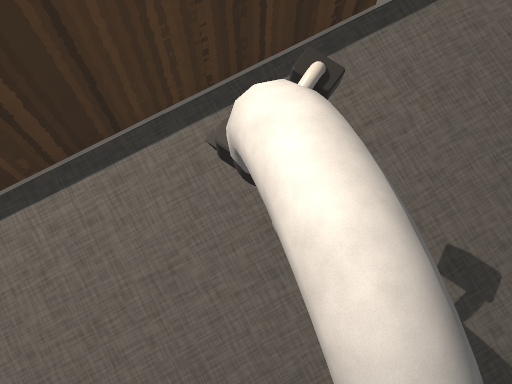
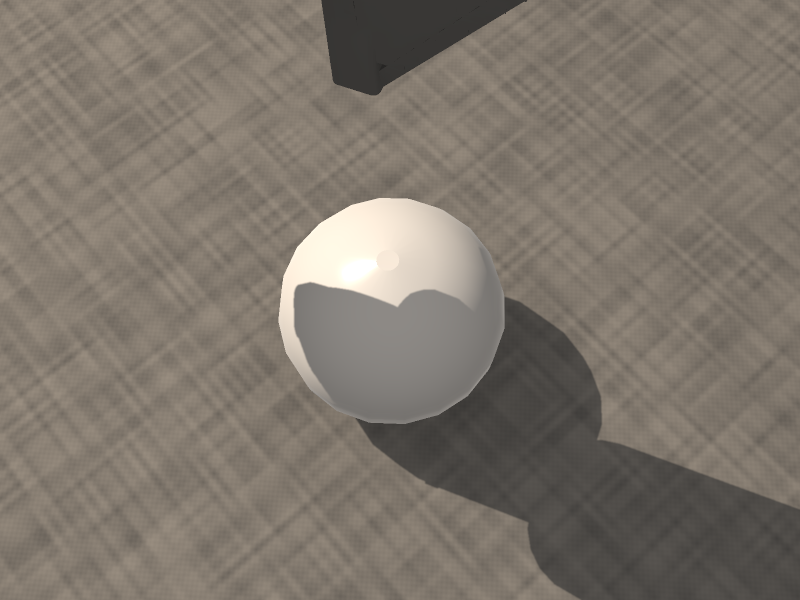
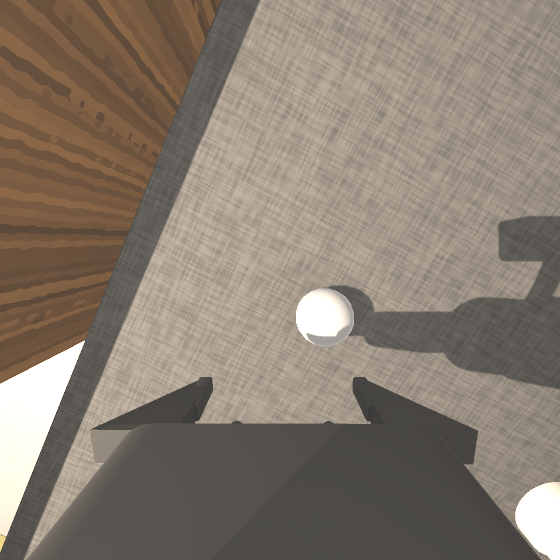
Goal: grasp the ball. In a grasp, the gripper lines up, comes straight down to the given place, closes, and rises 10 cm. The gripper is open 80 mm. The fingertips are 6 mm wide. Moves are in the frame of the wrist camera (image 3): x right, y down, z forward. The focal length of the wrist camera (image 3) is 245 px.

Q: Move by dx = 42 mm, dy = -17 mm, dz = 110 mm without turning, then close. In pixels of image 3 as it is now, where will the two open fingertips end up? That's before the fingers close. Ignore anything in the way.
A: [283, 321] and [362, 321]

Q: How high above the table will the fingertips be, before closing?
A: 22 mm

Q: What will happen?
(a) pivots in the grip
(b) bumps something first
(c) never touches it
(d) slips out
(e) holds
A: e

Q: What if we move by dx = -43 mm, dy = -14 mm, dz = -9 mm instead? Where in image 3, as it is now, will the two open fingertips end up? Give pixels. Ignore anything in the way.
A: [128, 364] and [277, 364]

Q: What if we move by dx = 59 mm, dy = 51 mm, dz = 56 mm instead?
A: [305, 417] and [405, 417]

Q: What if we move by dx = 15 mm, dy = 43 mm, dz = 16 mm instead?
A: [242, 440] and [368, 440]

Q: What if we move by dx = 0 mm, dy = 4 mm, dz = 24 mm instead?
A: [222, 375] and [341, 375]
